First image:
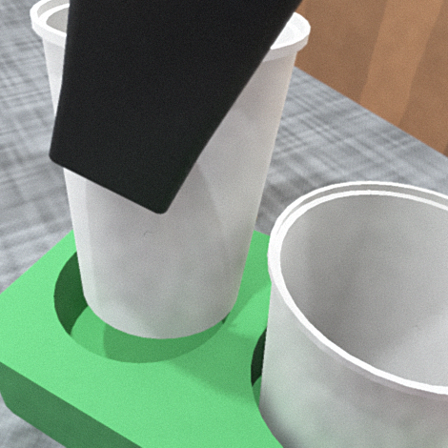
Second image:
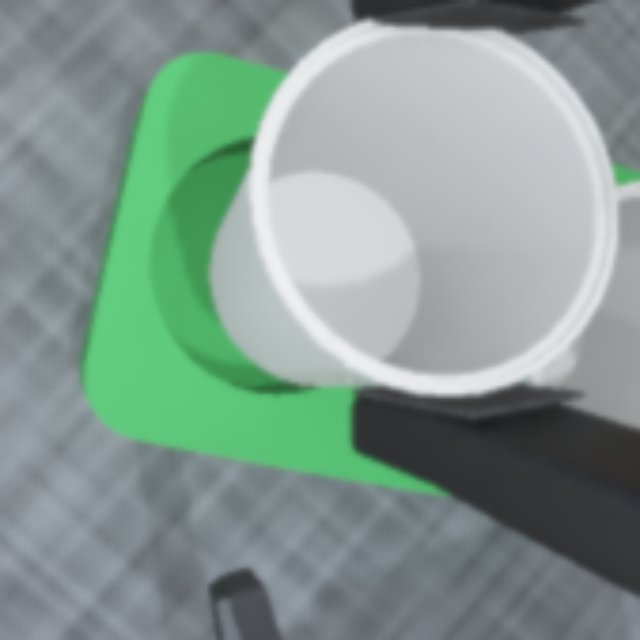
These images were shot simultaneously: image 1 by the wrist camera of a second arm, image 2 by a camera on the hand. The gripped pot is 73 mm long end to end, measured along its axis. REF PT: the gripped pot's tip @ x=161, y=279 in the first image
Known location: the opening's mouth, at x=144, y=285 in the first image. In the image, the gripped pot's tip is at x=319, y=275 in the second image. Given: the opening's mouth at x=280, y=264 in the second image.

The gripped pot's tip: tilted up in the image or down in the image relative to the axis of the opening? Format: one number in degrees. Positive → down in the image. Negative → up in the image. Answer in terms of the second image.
7

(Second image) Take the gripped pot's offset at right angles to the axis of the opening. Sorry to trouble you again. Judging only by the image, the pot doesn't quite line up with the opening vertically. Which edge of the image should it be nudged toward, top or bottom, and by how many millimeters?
Top, 3 mm

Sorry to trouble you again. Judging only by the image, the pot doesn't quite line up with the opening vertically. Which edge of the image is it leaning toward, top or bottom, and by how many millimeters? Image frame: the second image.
Bottom, 3 mm
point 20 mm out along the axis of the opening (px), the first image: x=142, y=237
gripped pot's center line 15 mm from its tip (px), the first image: x=163, y=237
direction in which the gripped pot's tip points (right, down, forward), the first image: [-0.06, 0.82, 0.57]
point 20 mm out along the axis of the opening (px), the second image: x=302, y=259
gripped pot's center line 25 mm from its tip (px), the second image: x=353, y=254
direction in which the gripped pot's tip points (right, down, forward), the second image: [-0.31, 0.21, 0.93]
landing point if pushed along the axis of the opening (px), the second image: x=310, y=277
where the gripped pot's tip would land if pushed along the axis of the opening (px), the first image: x=161, y=296

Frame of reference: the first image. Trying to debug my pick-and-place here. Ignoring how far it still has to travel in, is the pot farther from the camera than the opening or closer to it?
Closer

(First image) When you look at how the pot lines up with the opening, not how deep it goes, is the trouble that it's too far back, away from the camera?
No
